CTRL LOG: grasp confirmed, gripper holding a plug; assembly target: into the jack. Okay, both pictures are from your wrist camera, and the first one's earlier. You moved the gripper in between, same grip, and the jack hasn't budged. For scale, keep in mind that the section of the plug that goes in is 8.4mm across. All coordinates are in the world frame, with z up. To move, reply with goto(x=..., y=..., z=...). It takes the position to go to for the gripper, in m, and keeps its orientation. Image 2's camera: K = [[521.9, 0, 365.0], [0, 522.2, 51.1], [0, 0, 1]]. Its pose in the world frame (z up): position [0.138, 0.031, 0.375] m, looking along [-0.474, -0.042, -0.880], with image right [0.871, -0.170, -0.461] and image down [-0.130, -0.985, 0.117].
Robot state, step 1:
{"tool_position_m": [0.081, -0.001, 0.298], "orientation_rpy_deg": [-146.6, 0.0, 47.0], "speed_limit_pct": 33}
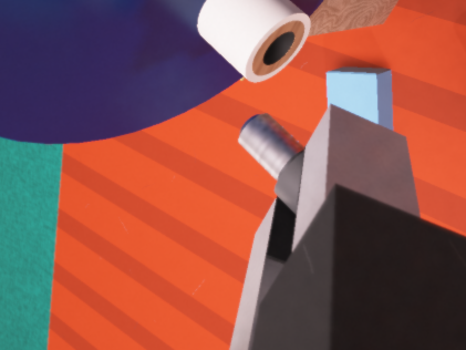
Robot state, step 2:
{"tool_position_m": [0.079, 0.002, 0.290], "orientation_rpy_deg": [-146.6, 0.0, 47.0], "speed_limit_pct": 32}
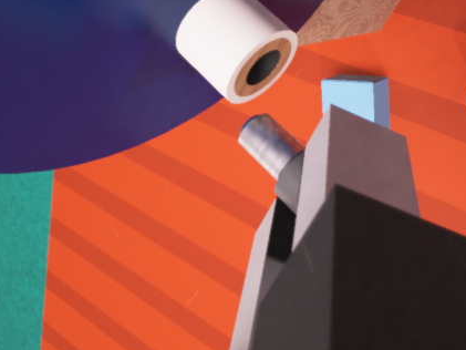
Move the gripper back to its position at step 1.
goto(x=0.081, y=-0.001, z=0.298)
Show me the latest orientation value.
[-146.6, 0.0, 47.0]
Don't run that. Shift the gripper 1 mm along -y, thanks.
goto(x=0.079, y=0.001, z=0.290)
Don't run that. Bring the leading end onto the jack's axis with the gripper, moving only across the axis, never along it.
goto(x=0.088, y=0.011, z=0.291)
